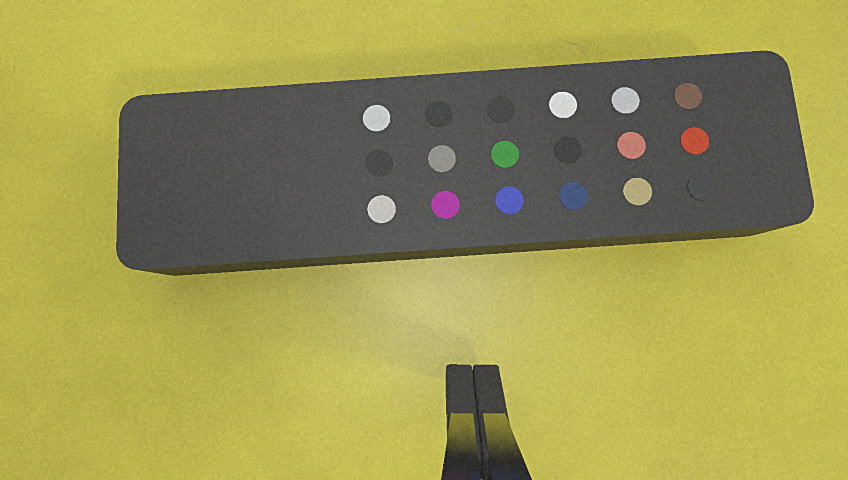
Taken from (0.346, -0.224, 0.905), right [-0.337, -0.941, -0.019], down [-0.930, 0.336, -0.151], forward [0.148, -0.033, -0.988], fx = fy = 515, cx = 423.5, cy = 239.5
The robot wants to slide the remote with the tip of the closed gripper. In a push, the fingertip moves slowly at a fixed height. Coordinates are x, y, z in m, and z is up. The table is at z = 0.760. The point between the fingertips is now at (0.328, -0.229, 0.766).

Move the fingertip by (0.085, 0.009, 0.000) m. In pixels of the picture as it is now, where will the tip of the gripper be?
(336, 100)

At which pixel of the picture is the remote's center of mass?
(456, 168)

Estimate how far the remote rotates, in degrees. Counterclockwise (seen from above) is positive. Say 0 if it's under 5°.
-30

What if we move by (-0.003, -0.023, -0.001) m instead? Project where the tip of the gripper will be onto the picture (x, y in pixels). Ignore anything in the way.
(556, 359)

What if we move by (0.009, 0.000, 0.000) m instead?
(459, 345)
